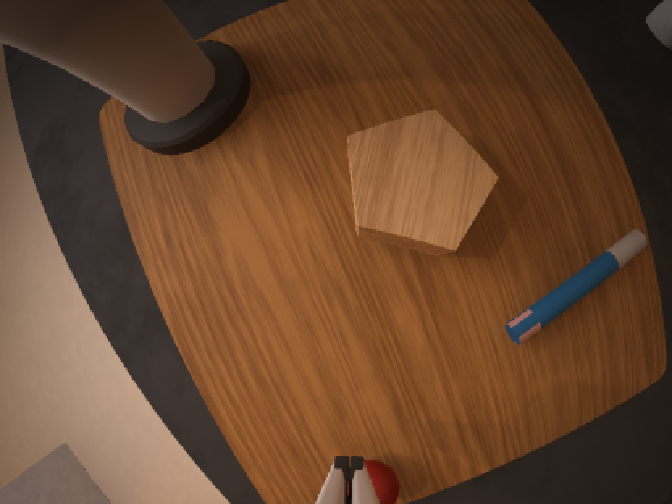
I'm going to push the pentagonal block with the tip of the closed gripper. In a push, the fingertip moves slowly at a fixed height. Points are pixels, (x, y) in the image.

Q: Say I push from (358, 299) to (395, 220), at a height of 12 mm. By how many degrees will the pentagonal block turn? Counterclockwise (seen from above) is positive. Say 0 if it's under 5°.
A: 0
